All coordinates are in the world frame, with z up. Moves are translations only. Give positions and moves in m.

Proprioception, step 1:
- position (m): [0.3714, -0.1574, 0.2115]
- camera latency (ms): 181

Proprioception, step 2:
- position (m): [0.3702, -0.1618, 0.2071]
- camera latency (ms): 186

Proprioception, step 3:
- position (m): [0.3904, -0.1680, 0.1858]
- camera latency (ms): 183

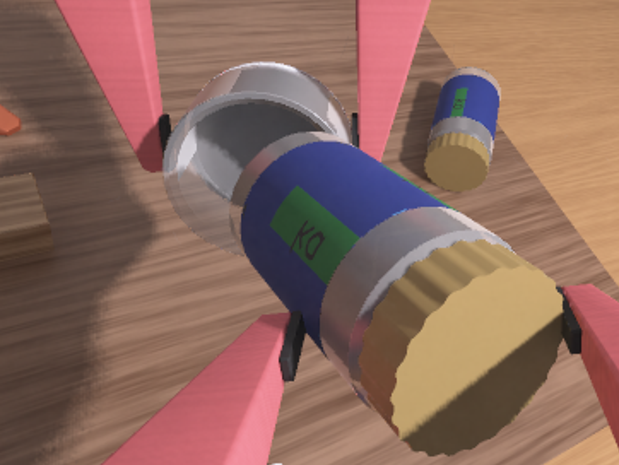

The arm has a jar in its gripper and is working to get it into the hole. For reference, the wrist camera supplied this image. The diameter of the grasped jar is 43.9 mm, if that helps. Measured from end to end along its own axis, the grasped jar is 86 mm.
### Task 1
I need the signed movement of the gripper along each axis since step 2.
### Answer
[0.0202, -0.0062, -0.0213]
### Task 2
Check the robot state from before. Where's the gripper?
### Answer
[0.3904, -0.1680, 0.1858]
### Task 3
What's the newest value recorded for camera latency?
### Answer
183 ms
